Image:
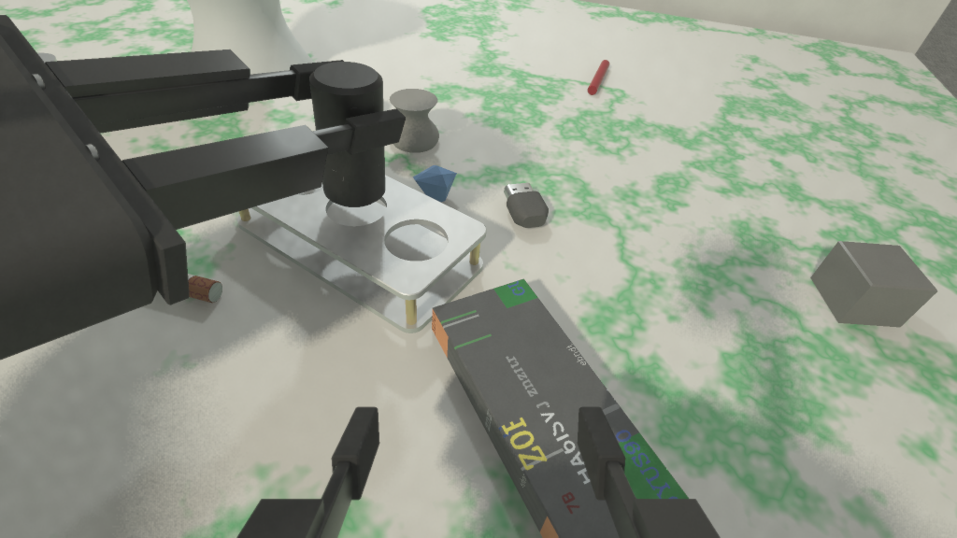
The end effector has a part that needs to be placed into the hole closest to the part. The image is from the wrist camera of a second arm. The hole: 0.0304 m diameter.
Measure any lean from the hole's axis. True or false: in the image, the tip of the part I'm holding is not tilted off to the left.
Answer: False
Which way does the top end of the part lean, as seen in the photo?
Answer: Right
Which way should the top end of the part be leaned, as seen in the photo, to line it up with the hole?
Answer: Left
